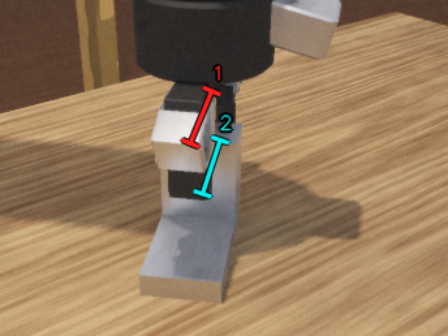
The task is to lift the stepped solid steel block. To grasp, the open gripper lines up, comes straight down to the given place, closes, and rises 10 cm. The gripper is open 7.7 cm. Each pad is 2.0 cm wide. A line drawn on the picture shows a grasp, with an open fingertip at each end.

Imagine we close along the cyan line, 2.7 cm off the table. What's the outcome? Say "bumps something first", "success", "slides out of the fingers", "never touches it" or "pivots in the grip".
bumps something first
